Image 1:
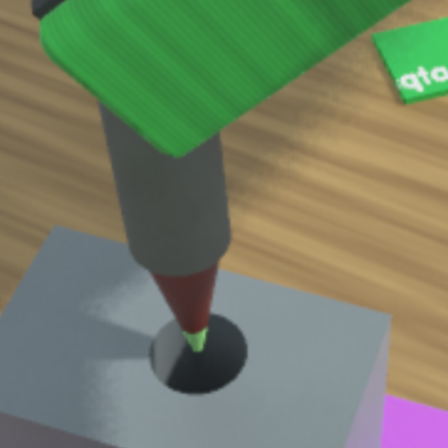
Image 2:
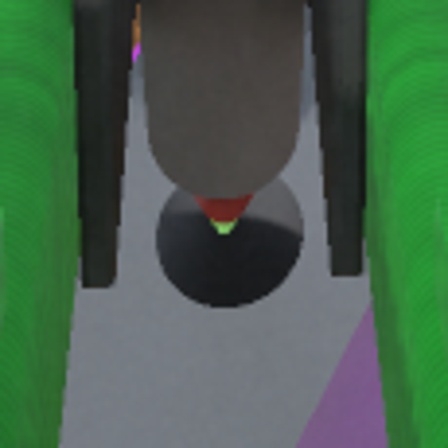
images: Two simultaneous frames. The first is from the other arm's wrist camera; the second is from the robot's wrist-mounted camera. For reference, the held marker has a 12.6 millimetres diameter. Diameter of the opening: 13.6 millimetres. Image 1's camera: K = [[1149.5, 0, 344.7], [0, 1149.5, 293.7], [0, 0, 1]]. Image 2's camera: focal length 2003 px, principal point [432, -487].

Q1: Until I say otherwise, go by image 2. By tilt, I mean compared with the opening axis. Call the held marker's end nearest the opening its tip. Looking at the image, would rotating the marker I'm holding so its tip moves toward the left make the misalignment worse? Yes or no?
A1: Yes
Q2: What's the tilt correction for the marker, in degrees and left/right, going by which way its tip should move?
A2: 4° right
